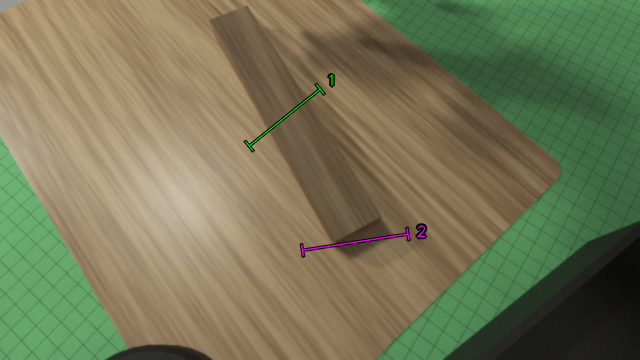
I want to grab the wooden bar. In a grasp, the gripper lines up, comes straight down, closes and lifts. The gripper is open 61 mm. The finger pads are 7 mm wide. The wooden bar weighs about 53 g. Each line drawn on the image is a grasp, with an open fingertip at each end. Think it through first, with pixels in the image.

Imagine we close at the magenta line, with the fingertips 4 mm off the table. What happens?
Open fingertips: (302, 250) and (407, 234)
Way in: clear.
The fingers overlap it by 13 mm from their tips.
They only catch its edge, so the first finger pushes it aside.
Answer: A finger catches its edge, and pushes it aside.
